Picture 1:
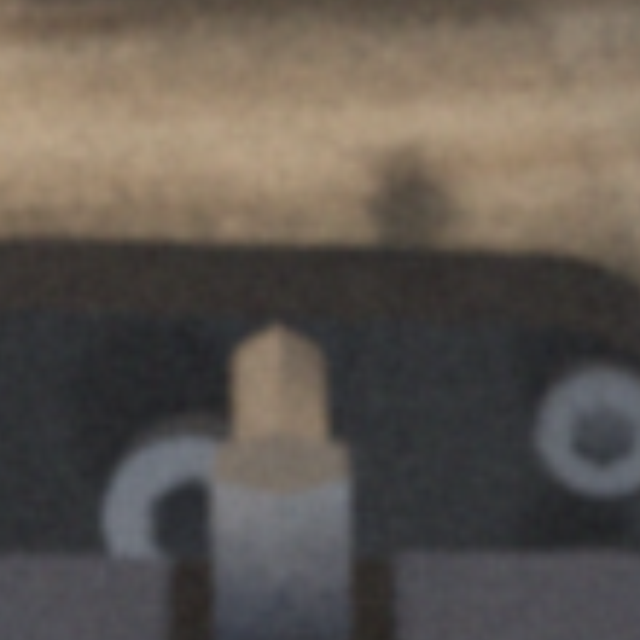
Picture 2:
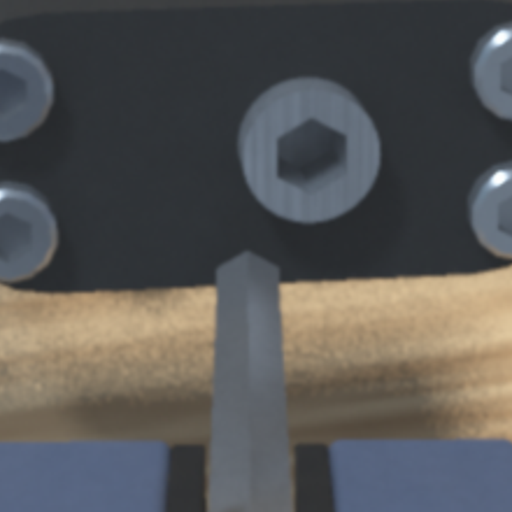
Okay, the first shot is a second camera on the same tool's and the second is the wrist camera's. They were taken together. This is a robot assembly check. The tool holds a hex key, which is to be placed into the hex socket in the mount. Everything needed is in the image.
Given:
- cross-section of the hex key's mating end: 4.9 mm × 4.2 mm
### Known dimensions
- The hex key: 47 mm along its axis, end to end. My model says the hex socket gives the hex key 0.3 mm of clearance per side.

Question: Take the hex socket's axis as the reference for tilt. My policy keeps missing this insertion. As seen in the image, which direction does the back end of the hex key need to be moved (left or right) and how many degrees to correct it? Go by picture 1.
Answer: Left, 6 degrees
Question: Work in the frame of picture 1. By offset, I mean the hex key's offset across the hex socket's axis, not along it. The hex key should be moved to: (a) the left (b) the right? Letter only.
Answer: a
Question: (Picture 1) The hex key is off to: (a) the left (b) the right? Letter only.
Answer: b
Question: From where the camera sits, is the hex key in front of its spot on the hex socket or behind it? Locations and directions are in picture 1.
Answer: in front
